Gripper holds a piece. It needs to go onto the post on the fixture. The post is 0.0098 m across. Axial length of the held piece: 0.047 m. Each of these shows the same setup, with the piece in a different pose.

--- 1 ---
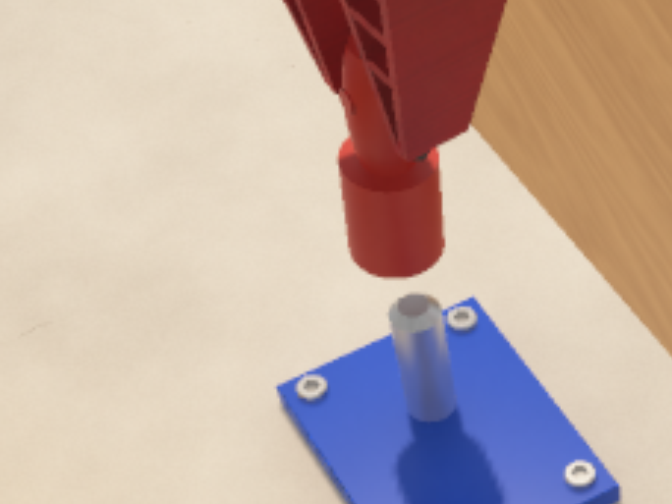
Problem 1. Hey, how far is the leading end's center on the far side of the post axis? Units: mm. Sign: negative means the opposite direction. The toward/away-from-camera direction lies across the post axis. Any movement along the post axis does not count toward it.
4.1

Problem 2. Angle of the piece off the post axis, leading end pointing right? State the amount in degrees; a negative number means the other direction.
-4

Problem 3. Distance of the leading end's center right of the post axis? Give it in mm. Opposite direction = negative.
-1.0
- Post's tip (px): (413, 305)
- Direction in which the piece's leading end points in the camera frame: [-0.09, 0.62, 0.78]

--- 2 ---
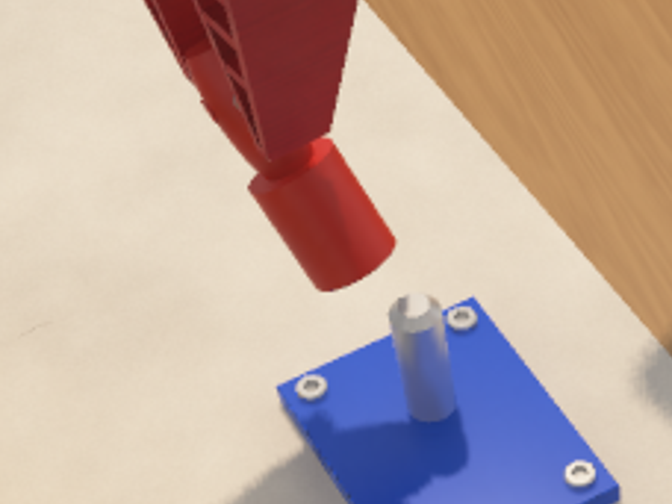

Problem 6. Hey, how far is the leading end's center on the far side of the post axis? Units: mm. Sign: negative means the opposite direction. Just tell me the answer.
5.5

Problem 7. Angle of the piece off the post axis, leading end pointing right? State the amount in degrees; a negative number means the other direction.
20

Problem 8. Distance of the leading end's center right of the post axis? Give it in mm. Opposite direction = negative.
-8.7
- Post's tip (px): (413, 305)
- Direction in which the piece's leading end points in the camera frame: [0.41, 0.75, 0.52]

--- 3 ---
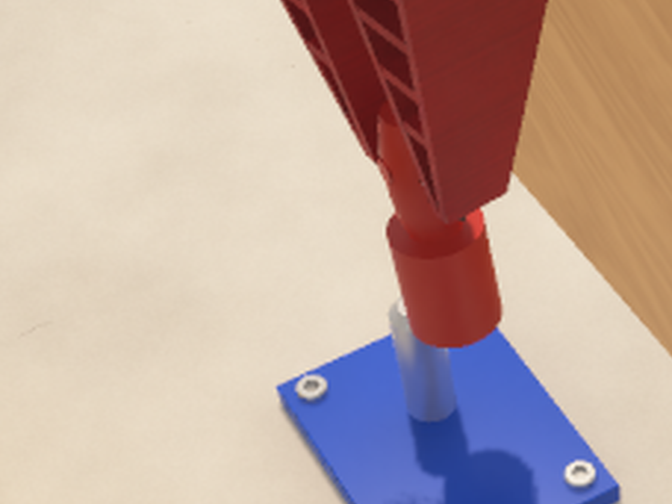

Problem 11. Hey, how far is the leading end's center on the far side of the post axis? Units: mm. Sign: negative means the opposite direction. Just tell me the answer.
-6.7

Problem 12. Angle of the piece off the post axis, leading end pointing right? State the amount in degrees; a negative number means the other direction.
3

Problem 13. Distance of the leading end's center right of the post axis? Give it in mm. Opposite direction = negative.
7.2
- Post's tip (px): (413, 305)
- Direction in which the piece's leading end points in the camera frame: [0.04, 0.67, 0.74]

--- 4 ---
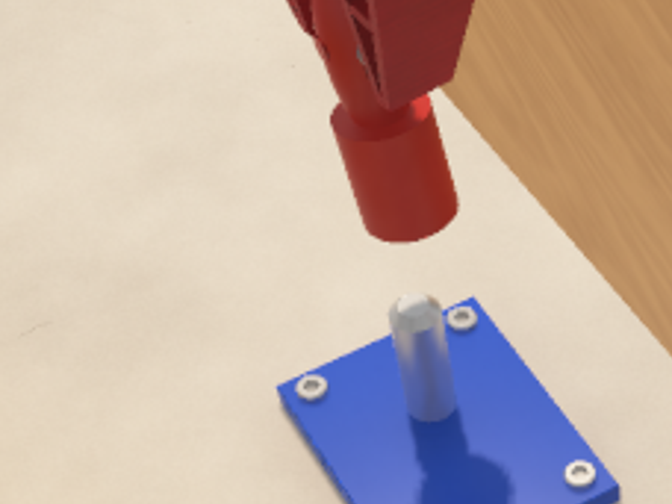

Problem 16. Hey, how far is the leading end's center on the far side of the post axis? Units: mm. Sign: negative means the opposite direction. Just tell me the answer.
1.3

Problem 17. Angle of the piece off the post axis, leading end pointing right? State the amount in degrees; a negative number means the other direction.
5

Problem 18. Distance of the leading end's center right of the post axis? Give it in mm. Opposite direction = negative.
2.5
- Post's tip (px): (413, 305)
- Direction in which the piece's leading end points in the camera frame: [0.10, 0.70, 0.71]

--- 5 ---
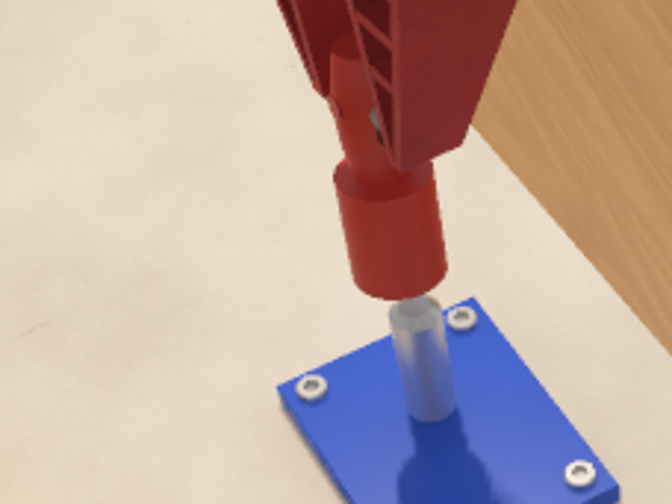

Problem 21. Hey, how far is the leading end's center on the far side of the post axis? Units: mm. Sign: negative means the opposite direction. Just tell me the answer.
-0.8

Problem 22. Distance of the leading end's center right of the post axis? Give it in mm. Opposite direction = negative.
-1.2
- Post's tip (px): (413, 305)
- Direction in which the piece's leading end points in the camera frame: [-0.01, 0.72, 0.69]

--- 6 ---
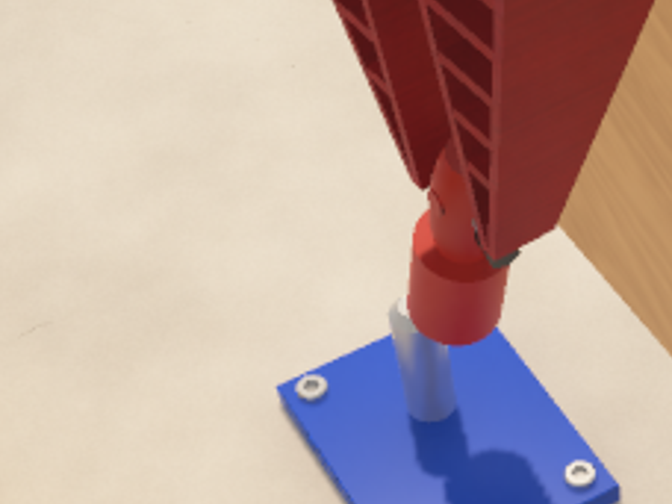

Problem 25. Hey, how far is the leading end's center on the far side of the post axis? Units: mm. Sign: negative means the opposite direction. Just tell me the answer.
-5.2

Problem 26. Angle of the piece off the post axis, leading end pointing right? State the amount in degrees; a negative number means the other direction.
-8

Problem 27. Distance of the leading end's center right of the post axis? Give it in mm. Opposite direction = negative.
7.2
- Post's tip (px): (413, 305)
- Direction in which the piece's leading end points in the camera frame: [-0.22, 0.46, 0.86]
